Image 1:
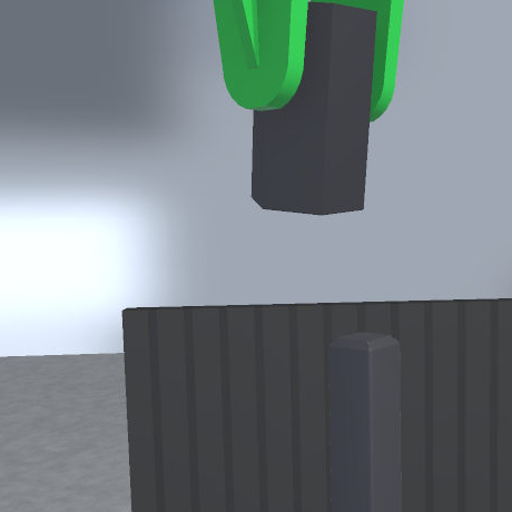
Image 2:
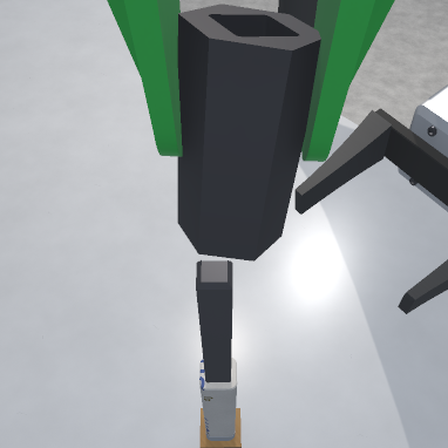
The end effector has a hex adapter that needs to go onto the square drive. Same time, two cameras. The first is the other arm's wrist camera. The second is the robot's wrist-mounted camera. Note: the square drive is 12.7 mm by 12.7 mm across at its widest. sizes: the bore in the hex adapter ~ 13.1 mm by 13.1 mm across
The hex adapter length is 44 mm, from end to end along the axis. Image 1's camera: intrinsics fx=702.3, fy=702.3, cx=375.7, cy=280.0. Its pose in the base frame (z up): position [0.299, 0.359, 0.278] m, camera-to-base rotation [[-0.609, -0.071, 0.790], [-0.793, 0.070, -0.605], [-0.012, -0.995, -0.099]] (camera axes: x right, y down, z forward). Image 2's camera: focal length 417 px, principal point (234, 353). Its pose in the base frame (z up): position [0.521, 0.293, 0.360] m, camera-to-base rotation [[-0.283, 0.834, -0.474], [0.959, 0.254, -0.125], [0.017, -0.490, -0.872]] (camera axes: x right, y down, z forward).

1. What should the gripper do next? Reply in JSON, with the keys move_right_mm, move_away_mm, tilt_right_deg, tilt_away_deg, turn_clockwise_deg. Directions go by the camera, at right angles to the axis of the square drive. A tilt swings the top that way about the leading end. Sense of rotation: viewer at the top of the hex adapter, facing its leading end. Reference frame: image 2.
{"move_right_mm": -4.8, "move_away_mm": 12.8, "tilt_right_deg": -6, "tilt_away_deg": -10, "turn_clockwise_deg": 25}
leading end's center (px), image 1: (306, 204)
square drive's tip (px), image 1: (364, 336)
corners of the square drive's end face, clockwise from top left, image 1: (333, 337), (359, 331), (394, 335), (369, 342)
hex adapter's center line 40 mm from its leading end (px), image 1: (314, 26)
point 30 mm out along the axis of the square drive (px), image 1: (362, 209)
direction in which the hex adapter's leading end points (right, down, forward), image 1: [-0.07, 0.96, 0.27]
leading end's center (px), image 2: (229, 230)
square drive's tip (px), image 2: (214, 271)
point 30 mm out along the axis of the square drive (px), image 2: (211, 201)
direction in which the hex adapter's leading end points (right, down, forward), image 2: [-0.11, 0.63, 0.77]
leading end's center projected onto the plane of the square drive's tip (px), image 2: (229, 301)
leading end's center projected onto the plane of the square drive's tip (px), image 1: (309, 334)
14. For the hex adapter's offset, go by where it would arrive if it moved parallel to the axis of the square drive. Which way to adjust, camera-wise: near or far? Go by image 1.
Near.
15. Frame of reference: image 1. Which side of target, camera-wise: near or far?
Far.
